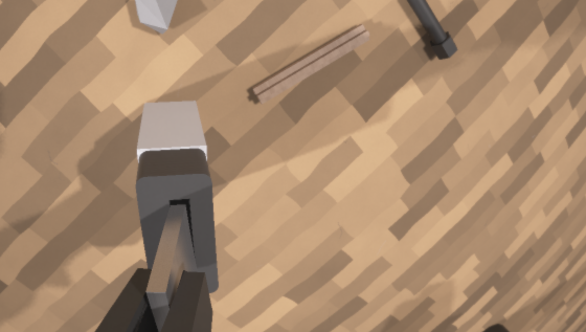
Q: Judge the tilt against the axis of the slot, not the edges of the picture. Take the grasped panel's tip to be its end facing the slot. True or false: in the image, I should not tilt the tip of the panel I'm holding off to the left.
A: False
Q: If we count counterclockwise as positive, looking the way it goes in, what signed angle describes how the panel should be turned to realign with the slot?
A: -4°
